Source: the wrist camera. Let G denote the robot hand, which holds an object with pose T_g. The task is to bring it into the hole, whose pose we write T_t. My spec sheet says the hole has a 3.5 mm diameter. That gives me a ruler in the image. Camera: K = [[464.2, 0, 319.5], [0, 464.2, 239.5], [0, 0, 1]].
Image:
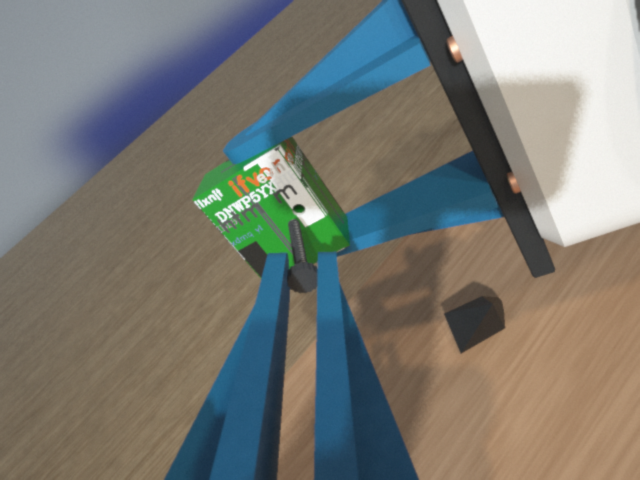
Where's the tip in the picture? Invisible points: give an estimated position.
[293, 223]
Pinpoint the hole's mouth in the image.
[298, 209]
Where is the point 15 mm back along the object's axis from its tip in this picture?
[300, 263]
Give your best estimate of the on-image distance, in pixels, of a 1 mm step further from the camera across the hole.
3.4
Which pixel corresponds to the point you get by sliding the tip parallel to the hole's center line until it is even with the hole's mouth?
[294, 212]
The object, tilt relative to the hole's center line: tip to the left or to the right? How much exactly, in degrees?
9° left
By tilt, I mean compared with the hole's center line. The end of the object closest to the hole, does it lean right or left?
It leans left.
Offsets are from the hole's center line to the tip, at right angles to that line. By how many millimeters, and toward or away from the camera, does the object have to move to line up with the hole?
1 mm toward the camera.
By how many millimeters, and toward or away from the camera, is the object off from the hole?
1 mm away from the camera.
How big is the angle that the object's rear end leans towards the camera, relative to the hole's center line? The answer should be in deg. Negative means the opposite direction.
-5
